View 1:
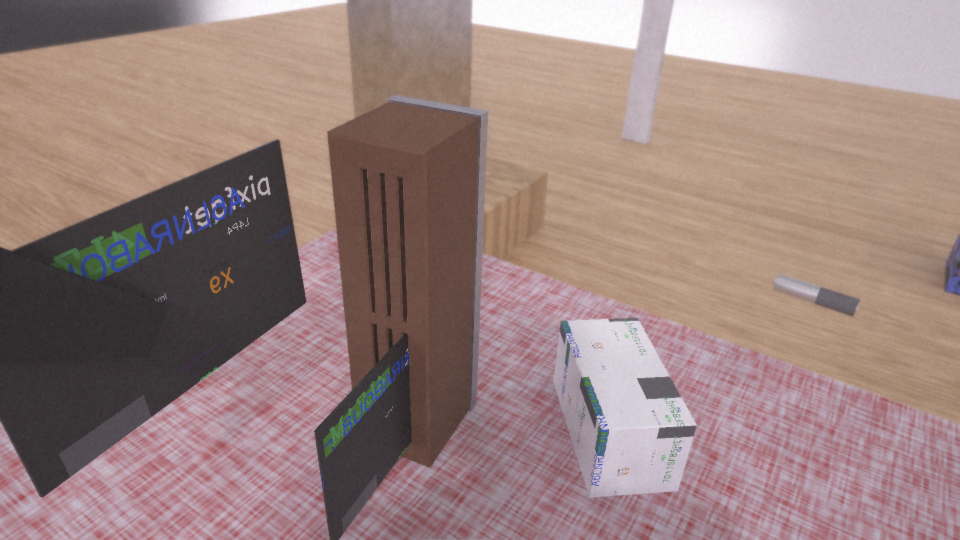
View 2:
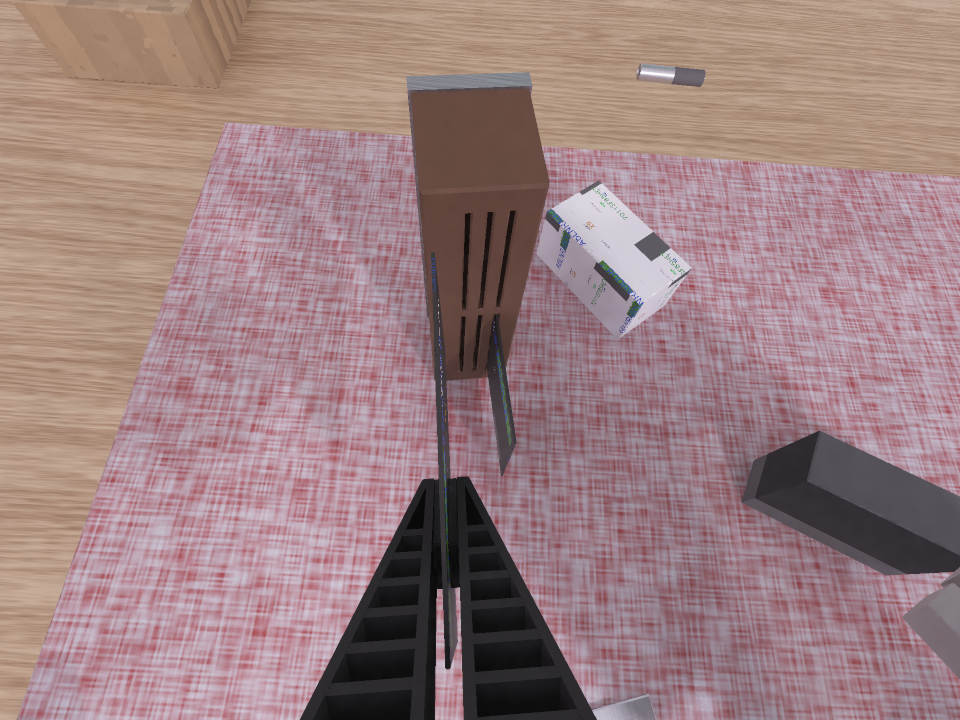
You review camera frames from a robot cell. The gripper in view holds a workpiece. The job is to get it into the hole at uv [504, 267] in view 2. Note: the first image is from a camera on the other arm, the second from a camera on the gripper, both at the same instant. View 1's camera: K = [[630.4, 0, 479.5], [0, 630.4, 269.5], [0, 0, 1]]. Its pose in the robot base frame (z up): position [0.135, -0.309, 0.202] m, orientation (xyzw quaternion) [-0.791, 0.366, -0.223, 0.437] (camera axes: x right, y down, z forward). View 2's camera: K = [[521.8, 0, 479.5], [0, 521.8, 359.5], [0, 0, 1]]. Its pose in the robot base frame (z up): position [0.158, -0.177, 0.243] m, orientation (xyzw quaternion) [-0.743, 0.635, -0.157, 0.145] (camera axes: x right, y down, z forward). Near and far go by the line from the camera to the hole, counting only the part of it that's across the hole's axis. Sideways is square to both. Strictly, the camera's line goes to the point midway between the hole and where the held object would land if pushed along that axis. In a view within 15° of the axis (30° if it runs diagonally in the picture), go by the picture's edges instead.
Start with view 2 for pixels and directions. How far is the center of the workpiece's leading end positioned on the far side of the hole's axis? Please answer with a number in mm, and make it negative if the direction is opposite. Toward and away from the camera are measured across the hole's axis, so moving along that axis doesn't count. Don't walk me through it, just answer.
-18.1
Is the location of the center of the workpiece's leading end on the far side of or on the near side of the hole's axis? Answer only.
Near side
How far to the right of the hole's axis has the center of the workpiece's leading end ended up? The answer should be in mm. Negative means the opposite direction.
-21.5
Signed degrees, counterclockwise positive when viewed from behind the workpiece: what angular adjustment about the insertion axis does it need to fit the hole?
-1.9
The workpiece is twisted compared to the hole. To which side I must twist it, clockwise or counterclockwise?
Clockwise
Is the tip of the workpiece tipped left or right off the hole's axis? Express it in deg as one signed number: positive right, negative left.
2.7
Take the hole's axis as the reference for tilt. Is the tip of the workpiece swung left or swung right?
It's swung right.
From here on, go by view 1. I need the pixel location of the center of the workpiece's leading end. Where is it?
[293, 226]
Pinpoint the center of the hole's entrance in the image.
[402, 255]
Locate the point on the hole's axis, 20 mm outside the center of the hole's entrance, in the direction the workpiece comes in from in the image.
[368, 284]
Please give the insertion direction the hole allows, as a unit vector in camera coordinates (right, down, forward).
[0.41, -0.46, 0.79]
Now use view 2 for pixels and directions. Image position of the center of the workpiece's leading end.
[439, 308]
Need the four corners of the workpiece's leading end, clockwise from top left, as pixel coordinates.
[431, 255], [435, 255], [444, 347], [442, 347]
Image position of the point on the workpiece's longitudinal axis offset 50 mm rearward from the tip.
[446, 485]
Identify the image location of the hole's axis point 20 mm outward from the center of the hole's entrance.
[512, 319]
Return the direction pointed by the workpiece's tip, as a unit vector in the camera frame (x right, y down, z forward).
[-0.07, -0.91, 0.41]
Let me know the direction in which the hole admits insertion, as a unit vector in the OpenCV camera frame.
[-0.11, -0.91, 0.41]
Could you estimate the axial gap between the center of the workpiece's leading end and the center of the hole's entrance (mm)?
23.1 mm
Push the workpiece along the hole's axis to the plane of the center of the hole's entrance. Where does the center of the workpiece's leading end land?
[432, 242]
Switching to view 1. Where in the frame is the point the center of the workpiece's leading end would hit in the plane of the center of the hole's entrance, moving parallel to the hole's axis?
[338, 197]
